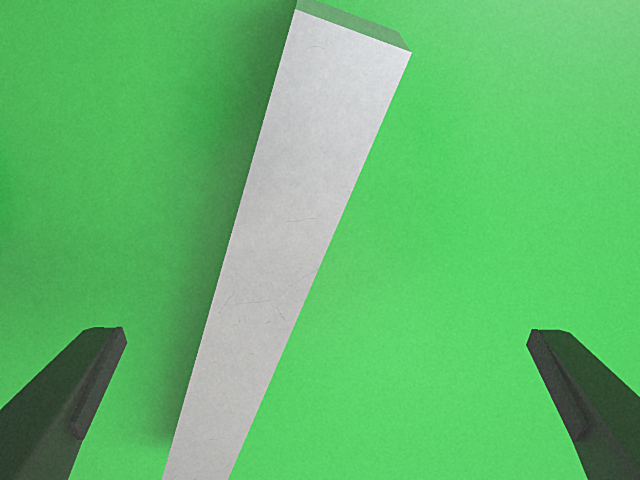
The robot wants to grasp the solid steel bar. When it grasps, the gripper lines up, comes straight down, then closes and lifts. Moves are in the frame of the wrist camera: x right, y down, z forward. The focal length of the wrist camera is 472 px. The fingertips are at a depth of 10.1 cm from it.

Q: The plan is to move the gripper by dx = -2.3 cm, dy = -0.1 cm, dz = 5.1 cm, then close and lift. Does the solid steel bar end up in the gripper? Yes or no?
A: Yes

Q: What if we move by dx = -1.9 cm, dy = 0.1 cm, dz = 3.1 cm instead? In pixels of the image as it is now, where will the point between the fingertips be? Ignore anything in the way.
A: (257, 315)

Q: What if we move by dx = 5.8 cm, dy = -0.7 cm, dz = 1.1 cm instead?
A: (570, 294)
